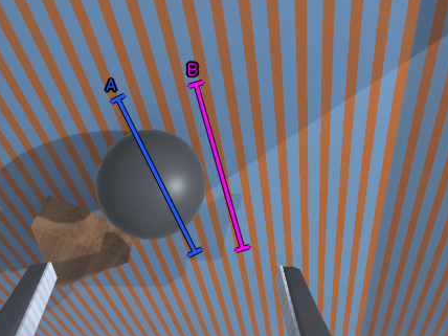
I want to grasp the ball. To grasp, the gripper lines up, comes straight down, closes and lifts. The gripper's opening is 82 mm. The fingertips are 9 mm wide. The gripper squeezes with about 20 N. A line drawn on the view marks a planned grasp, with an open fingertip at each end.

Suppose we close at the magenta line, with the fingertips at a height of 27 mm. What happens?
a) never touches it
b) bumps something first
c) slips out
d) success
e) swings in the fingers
a
